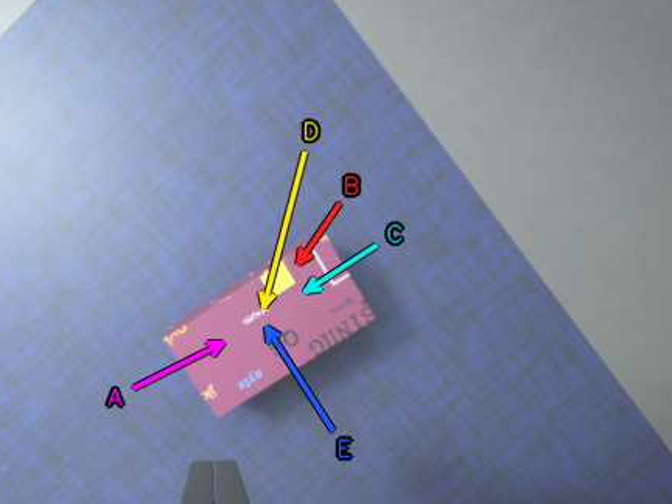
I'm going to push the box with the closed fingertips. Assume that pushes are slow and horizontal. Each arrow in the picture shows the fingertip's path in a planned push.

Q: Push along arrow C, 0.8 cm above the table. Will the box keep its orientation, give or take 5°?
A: Yes
